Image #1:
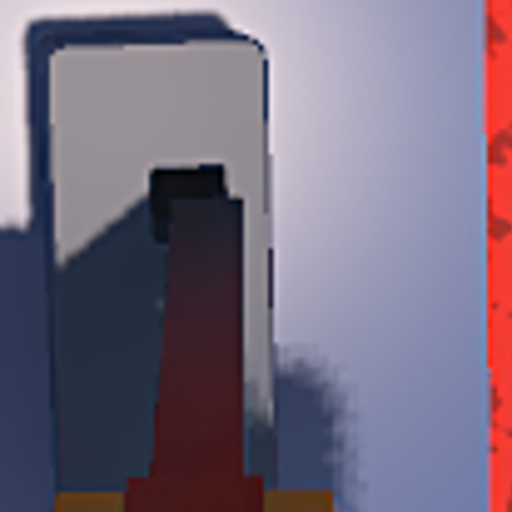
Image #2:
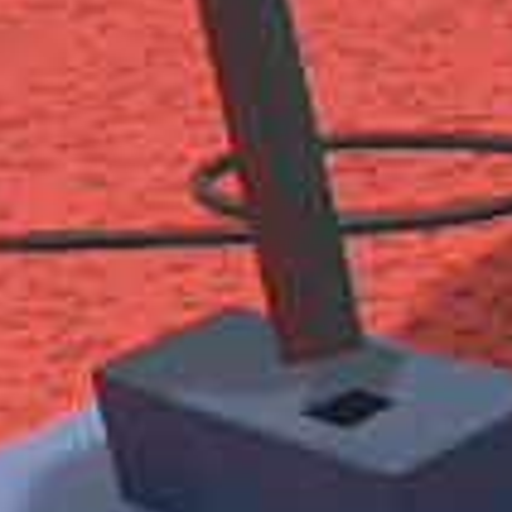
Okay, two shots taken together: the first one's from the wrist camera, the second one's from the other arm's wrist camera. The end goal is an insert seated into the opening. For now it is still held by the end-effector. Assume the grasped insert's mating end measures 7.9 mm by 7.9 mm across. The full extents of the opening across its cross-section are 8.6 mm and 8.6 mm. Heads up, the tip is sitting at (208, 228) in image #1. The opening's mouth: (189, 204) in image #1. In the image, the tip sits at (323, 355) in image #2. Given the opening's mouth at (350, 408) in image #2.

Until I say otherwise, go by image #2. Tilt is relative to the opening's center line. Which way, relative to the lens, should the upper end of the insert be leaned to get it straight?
Toward the lens

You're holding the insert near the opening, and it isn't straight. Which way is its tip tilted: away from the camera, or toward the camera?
toward

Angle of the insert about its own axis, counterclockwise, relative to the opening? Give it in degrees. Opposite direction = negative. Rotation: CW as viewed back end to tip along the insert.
0

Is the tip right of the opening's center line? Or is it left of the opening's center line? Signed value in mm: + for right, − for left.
-1.9
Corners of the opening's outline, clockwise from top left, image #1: (150, 169), (225, 165), (227, 239), (153, 243)
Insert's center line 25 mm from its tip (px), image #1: (204, 335)
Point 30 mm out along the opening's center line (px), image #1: (227, 250)
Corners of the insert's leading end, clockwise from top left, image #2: (279, 364), (329, 350), (368, 346), (317, 360)
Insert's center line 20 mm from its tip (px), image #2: (286, 195)
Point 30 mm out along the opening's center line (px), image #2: (305, 179)
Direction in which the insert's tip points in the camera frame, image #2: [0.20, 0.97, 0.16]
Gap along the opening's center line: 7.3 mm
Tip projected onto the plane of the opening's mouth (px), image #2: (334, 408)
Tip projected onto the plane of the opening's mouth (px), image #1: (199, 218)
